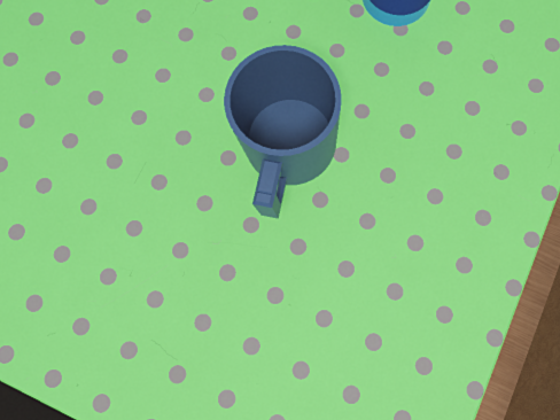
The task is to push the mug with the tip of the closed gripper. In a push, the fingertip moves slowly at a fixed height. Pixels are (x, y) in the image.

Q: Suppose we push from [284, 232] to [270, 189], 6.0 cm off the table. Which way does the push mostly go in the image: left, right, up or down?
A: up

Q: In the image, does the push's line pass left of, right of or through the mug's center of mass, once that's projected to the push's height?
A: Left of it

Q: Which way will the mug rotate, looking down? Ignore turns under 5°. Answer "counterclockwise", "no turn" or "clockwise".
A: clockwise
